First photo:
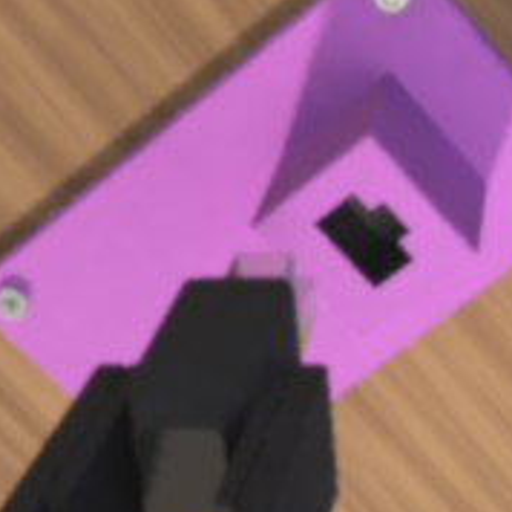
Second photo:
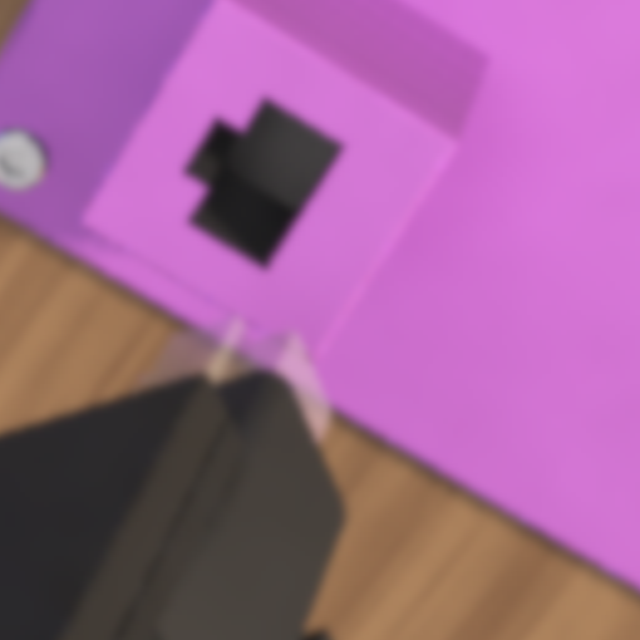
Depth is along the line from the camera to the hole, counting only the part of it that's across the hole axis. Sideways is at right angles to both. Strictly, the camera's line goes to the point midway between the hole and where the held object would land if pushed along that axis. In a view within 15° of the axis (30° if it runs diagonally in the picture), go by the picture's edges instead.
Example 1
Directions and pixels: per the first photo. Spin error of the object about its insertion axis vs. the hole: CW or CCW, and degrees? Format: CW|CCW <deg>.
CW 38
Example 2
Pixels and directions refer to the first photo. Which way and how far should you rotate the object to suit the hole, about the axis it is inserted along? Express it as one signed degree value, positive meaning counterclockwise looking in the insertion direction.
+38°
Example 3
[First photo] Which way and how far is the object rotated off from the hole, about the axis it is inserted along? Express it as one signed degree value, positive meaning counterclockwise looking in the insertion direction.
-38°
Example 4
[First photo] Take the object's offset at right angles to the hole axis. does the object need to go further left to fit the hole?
no
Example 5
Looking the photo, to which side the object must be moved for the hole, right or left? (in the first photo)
Right
